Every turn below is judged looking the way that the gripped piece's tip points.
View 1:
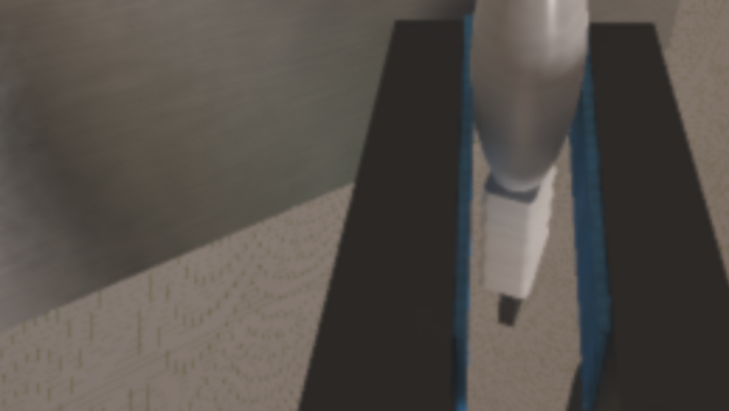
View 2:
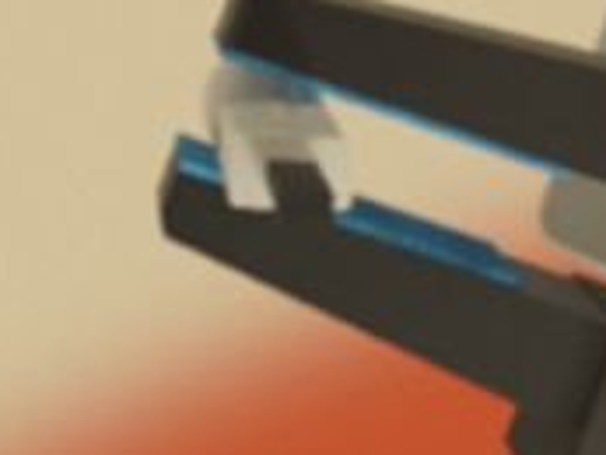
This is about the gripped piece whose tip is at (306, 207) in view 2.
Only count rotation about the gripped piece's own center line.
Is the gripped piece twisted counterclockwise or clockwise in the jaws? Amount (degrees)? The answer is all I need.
Clockwise, 18°
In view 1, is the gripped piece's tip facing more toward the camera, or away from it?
Away
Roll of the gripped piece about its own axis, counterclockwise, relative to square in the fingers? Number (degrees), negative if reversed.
-18
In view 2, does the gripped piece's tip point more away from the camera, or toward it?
Toward
